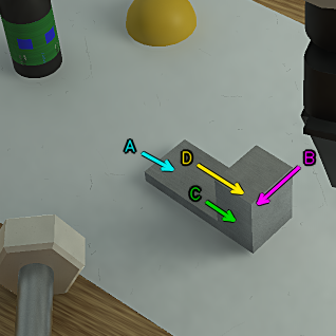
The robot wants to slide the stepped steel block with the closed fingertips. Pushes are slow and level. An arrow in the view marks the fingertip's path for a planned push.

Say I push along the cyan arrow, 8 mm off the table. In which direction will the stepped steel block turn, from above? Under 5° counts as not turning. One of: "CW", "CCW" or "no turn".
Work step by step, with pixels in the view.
The push goes from [143, 153] to [171, 169].
In the view, it goes mostly right.
The center of mass is at [238, 194]. Projected to the push's height, it's at [238, 205].
The push's line passes through the center of mass.
Pushing right, through the center of mass, slides it with almost no turn.
Answer: no turn
